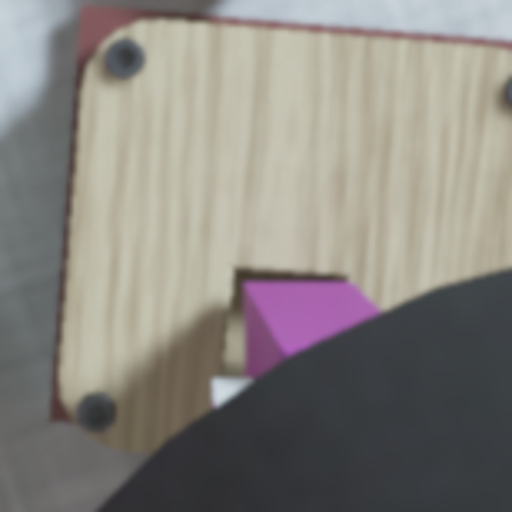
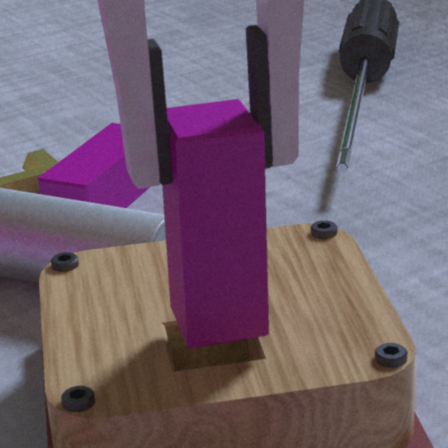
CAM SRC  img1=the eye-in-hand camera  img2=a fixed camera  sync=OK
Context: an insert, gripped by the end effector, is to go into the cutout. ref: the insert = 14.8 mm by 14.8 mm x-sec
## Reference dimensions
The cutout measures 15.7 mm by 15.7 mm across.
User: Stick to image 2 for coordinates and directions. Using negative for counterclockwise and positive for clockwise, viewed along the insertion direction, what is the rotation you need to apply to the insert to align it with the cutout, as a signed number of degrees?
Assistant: +5°

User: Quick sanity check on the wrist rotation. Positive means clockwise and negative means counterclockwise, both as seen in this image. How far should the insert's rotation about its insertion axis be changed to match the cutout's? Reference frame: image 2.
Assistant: 5°

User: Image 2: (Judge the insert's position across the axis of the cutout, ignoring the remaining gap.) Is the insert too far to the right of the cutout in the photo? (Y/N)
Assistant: Y

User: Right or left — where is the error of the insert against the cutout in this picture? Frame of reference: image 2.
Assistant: Right
